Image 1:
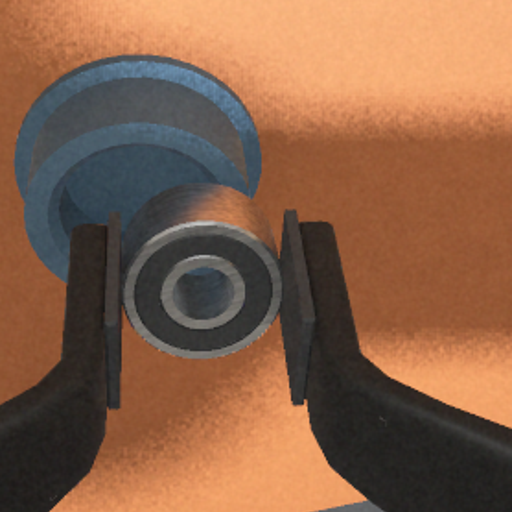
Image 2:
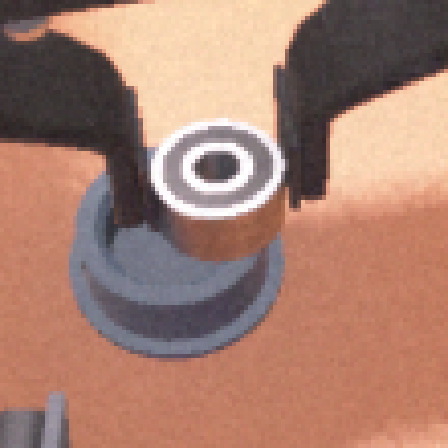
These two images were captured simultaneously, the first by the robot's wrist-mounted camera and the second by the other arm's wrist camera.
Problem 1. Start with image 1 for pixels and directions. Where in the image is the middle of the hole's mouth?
(138, 218)
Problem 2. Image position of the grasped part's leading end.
(198, 250)
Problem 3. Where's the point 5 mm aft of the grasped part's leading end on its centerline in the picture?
(201, 276)
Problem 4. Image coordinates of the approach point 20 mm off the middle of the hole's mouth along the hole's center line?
(137, 355)
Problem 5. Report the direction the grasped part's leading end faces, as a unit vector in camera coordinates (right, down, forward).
[-0.06, -0.39, 0.92]
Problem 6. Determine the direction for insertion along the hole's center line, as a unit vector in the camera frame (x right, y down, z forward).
[-0.05, -0.52, 0.85]
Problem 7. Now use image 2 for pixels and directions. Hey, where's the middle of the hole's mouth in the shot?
(170, 221)
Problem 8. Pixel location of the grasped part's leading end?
(221, 211)
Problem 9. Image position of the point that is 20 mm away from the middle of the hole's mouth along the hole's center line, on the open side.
(157, 128)
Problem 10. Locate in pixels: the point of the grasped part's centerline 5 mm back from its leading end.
(218, 184)
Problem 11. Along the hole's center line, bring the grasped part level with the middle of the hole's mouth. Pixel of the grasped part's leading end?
(222, 225)
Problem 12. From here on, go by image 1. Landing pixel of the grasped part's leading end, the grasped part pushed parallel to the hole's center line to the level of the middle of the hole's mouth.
(197, 230)
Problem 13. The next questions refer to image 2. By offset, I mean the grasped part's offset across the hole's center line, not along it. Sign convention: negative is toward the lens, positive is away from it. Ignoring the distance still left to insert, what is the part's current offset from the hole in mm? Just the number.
-1.5
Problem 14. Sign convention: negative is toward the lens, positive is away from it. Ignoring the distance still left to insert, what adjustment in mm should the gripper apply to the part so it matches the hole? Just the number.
1.5
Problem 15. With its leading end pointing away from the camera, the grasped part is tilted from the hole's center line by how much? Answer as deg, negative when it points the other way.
-8.6
